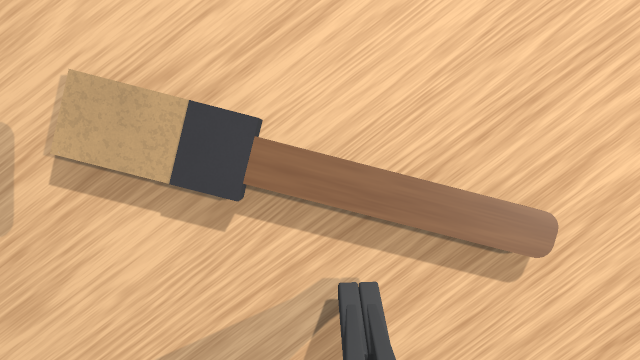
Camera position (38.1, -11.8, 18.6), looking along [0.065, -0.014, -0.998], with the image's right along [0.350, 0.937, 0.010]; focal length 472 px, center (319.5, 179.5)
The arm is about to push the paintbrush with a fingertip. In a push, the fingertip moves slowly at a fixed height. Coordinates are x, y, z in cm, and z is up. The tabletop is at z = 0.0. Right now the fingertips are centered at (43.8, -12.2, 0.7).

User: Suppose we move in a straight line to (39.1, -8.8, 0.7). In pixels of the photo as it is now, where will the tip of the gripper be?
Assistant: (399, 146)

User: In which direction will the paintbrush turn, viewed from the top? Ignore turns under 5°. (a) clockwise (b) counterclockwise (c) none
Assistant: b

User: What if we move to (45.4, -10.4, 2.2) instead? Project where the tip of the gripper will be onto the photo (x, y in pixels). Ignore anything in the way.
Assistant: (425, 326)

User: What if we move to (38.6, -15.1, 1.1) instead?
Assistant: (238, 192)
